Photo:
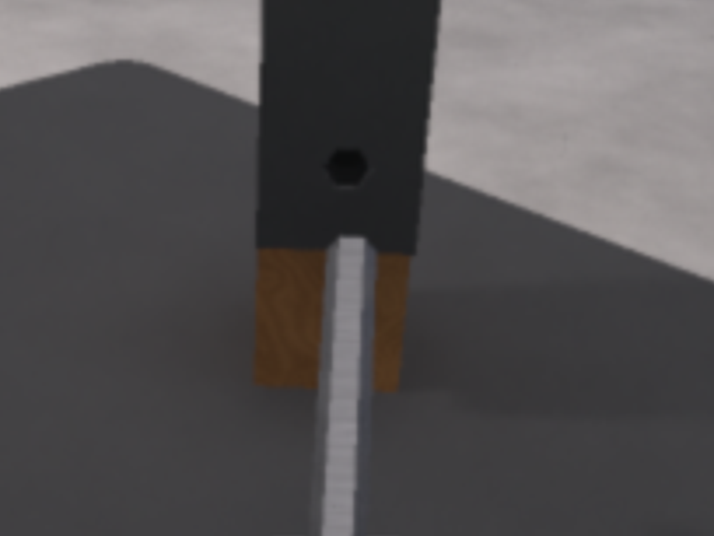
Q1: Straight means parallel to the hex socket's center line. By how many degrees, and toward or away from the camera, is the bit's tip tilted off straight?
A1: 25 degrees, toward the camera.

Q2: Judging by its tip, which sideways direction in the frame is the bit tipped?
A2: Right

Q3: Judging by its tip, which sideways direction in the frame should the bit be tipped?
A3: Left
